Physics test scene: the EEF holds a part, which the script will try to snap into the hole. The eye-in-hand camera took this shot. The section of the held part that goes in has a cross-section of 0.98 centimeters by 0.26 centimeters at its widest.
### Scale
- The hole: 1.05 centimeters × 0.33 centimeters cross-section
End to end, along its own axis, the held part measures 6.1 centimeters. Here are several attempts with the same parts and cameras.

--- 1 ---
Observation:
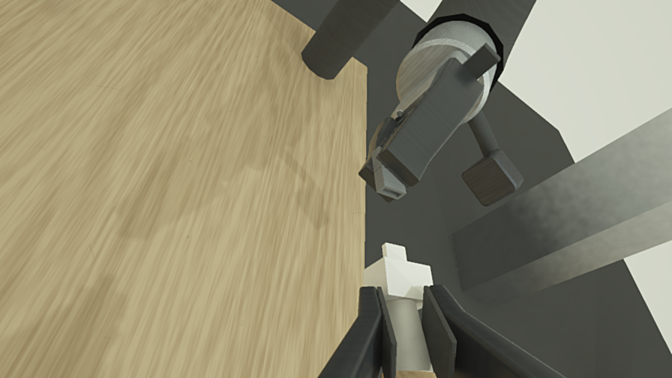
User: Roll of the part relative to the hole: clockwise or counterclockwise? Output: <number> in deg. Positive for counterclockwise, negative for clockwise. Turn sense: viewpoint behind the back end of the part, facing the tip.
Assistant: 5.1
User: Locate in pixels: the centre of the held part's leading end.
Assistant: [393, 246]
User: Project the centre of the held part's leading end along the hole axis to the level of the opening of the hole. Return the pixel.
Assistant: [384, 189]

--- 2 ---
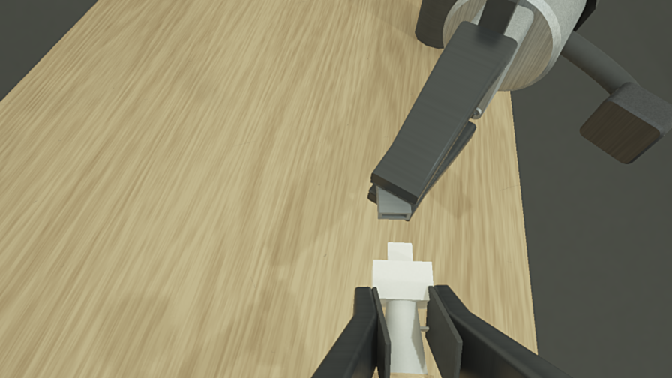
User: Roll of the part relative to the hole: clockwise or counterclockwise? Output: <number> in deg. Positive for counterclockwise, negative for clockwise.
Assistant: 2.7
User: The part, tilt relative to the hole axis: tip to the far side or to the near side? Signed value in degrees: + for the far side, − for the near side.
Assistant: -2.0
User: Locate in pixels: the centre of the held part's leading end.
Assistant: [399, 243]
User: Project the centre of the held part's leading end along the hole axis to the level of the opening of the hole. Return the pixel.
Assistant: [397, 219]

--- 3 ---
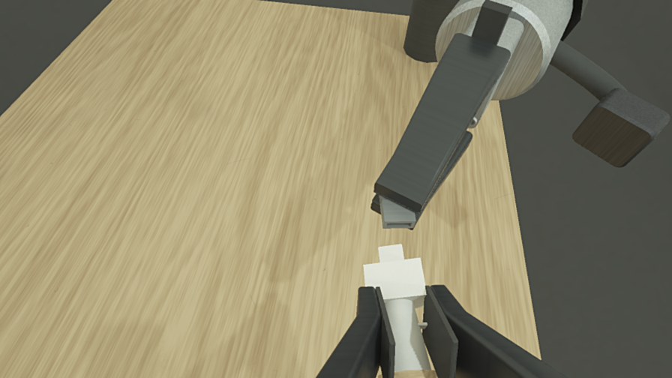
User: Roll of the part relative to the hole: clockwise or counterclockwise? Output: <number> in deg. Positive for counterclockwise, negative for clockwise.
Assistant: 12.7
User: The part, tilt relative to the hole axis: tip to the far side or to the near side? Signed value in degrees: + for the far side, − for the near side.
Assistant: 1.1
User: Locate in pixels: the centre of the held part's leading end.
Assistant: [390, 246]
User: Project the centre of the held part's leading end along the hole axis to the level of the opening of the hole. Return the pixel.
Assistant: [388, 229]

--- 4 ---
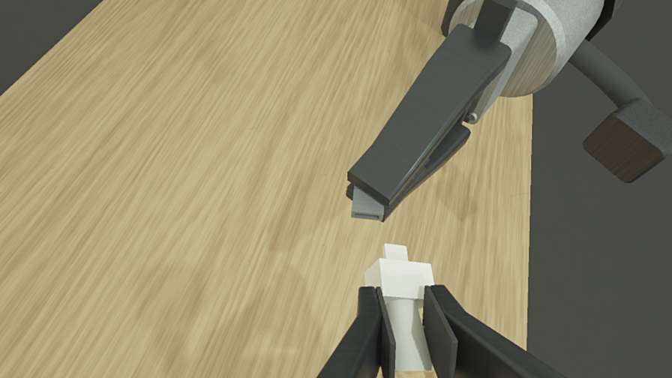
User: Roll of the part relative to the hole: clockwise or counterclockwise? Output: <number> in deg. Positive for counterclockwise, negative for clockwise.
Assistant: -17.8
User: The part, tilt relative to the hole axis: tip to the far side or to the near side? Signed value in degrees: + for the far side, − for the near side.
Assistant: 3.4
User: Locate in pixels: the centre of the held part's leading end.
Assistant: [394, 246]
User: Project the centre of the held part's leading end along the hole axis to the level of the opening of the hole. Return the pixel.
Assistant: [395, 223]

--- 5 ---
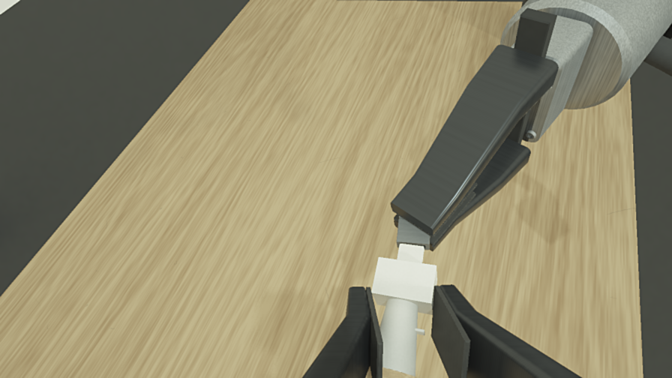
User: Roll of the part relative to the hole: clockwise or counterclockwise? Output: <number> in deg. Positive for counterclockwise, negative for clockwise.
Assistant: 1.3
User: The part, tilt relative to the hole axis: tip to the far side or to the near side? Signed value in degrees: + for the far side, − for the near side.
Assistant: -0.4
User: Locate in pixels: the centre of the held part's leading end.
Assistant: [412, 246]
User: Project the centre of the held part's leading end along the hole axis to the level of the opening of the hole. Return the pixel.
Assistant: [412, 242]

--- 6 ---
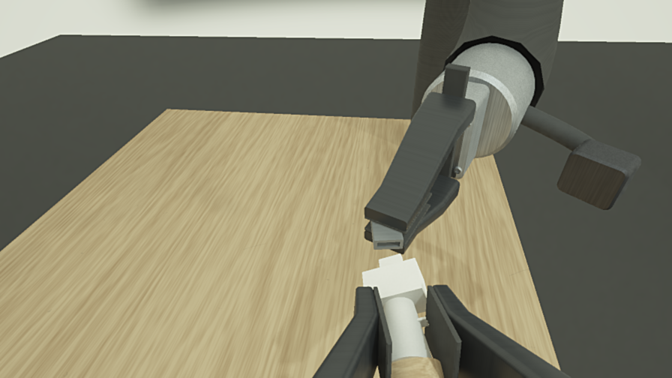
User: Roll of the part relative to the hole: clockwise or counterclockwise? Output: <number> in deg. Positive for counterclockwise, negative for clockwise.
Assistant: 19.2
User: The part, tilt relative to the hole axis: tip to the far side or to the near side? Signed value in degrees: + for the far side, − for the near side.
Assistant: 1.5
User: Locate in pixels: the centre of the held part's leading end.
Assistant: [390, 258]
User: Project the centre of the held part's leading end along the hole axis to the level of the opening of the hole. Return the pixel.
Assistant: [387, 240]

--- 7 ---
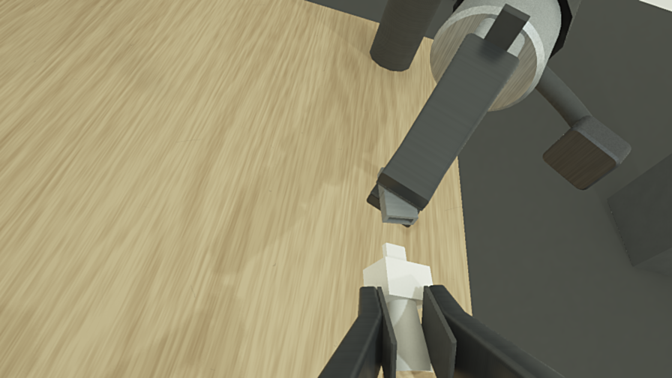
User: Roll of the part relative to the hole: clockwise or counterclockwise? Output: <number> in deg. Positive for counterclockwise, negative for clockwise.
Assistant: -18.1
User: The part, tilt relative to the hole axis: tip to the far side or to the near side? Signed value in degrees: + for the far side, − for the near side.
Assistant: 0.1
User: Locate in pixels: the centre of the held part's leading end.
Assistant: [393, 246]
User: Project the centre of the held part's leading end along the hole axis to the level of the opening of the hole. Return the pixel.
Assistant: [391, 234]
